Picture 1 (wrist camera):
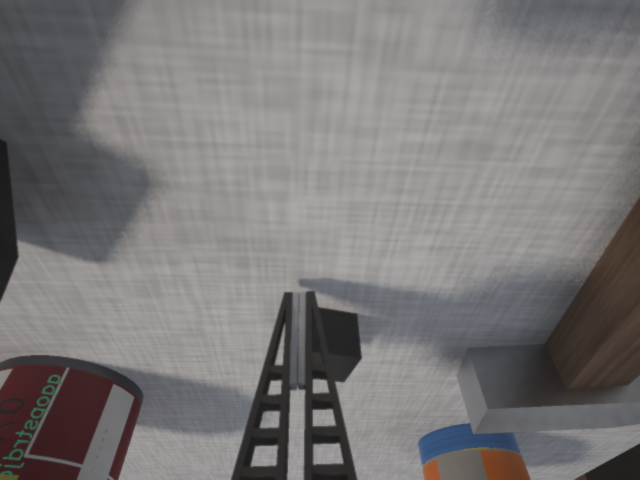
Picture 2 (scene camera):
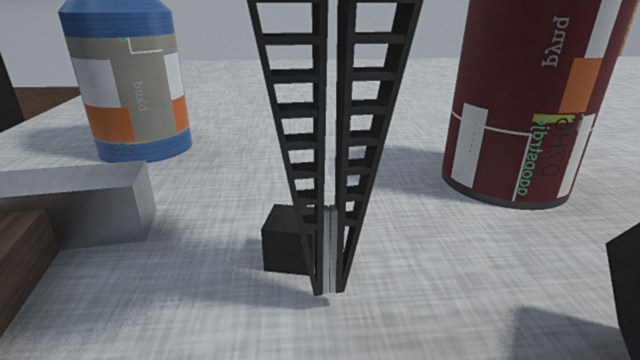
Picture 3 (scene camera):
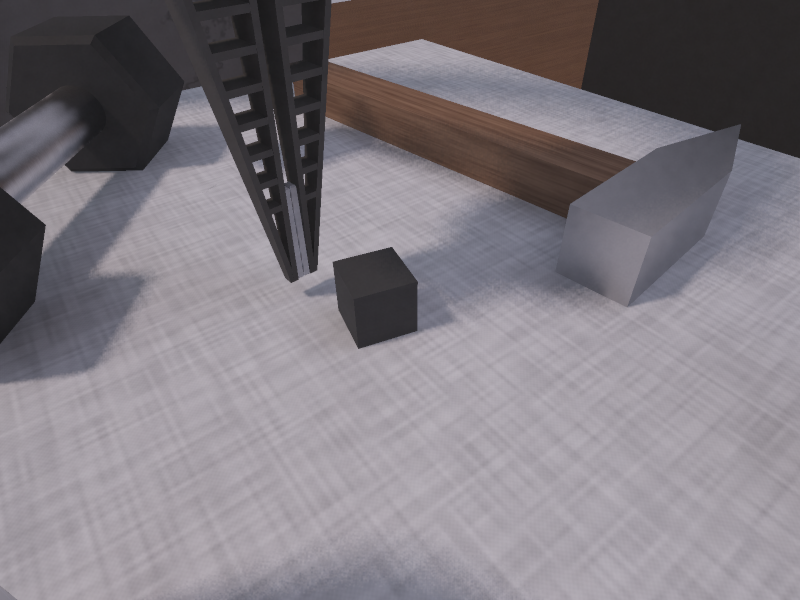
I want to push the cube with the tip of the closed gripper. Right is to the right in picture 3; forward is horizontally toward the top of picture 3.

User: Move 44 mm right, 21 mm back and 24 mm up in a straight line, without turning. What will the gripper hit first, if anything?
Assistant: The cube
